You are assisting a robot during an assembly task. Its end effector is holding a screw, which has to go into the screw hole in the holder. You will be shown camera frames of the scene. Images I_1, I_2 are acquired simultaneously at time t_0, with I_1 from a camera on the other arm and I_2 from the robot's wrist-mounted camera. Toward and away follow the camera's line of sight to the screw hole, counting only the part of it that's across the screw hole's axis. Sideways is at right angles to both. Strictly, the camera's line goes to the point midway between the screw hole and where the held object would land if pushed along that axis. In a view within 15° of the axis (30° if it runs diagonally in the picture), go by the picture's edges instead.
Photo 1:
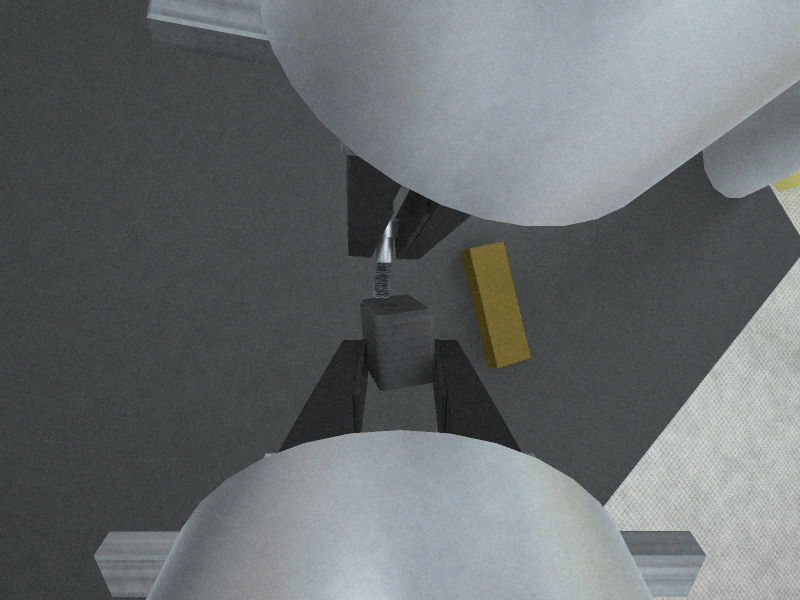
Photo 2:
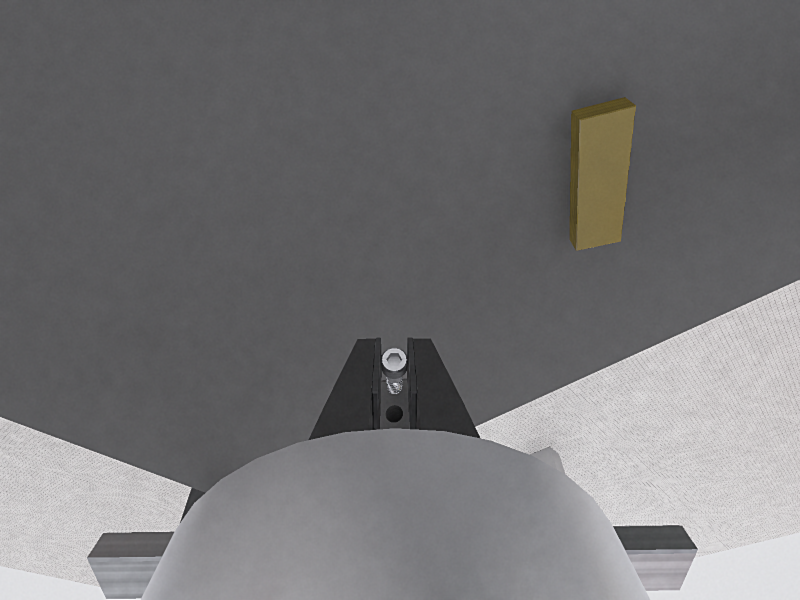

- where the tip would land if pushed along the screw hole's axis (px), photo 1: (380, 299)
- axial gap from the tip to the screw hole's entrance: 0.0009 m
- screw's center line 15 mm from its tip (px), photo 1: (384, 255)
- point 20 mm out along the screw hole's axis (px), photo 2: (385, 395)
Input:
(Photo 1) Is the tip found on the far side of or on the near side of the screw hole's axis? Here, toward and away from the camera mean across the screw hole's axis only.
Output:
far side
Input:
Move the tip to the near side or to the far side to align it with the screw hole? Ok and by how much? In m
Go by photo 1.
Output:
0.0101 m to the near side
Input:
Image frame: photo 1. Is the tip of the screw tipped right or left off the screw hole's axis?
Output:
left
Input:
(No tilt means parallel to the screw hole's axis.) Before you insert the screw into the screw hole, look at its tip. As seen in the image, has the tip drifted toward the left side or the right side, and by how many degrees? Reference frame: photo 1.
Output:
The left side, 9 degrees
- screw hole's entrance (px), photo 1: (387, 305)
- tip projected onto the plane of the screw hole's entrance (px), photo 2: (394, 388)
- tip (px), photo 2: (394, 387)
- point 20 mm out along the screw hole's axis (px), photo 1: (383, 246)
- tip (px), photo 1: (380, 296)
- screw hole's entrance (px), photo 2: (394, 413)
